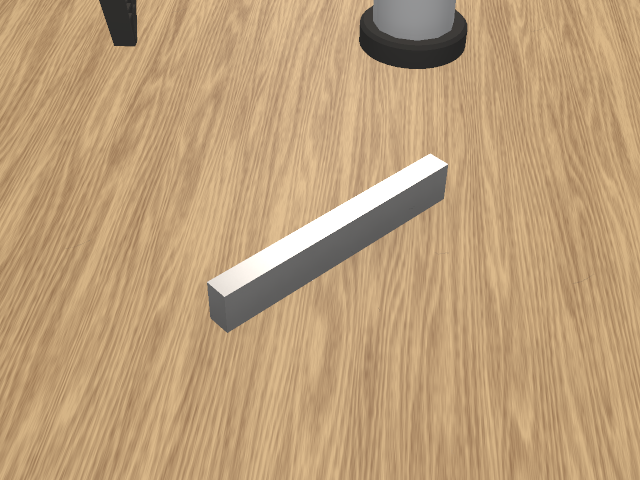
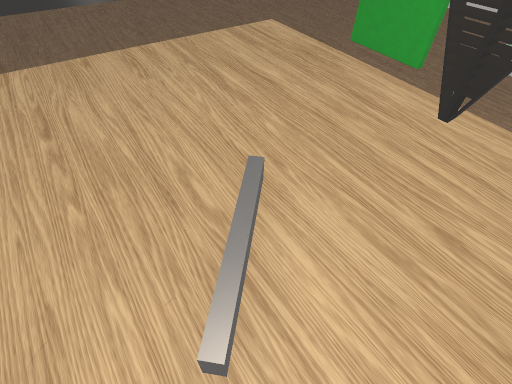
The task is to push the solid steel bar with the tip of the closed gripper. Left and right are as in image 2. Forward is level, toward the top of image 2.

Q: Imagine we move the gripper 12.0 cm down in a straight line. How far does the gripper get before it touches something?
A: About 11.3 cm
